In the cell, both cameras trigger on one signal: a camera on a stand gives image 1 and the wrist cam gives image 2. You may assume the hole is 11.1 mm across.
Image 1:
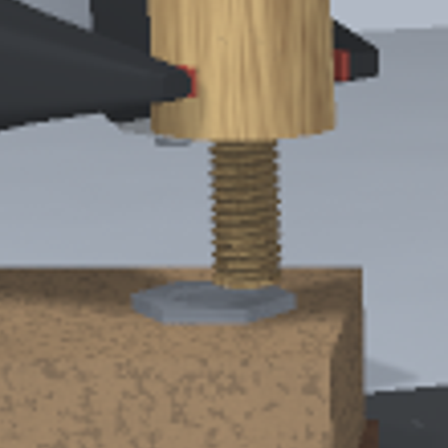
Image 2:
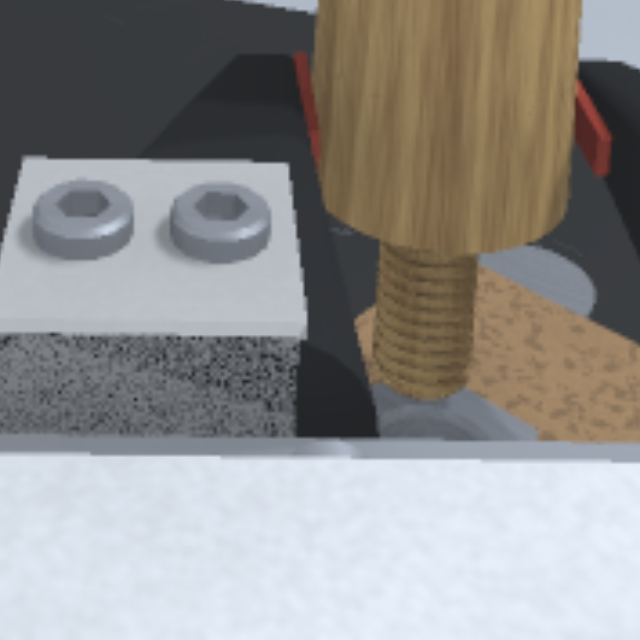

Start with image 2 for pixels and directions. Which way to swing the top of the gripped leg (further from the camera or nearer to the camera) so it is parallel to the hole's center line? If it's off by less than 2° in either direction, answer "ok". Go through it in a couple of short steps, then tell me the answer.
If it were straight, the gripped leg would be seen about 52° from end-on
It's seen about 52° from end-on
Its top leans 52 - 52 = 0°
Answer: ok
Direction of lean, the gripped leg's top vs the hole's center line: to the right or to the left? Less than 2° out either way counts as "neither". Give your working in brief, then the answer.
Tip at (420, 368)
30 mm back along its center line: (440, 97)
If it were straight, that would be at (440, 97)
The difference has a component of 0.0 px to the left
At about 10.67 px/mm, that's 0.0 / 10.67 = 0.0 mm
Its top leans asin(0.0 / 30) = 0° that way
Answer: neither
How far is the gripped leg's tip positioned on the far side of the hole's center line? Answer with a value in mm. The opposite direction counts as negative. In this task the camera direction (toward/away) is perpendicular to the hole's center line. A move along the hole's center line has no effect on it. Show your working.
Image 2: tip at (420, 368), hole at (430, 451)
Image 1: tip at (247, 282), hole at (213, 294)
Let g be the gap along the axis, d the offset away from image 2's camera, and s the offset to the right in image 2
s ≈ -1.6 mm
In image 2 it looks 7.3 mm out along the axis: 0.76 g + 0.65 d = 7.3
In image 1 it looks 1.5 mm out along the axis: 0.98 g - 0.18 d - 0.08 s = 1.5
Solving: g = 2.9 mm, d = 7.9 mm
Answer: 7.9
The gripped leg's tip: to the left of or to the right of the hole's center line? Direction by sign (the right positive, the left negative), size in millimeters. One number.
-1.6
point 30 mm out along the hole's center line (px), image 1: (207, 81)
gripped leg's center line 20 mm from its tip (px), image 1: (243, 138)
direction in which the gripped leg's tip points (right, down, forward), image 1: [0.00, 0.98, 0.21]
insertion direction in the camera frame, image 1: [0.00, 0.98, 0.21]
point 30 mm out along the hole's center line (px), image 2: (452, 169)
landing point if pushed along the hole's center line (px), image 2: (418, 392)
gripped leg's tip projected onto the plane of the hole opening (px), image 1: (247, 302)
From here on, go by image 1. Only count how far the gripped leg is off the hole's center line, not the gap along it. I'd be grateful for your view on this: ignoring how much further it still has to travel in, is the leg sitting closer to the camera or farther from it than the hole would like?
closer
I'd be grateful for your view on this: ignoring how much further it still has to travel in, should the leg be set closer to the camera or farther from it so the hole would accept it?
farther
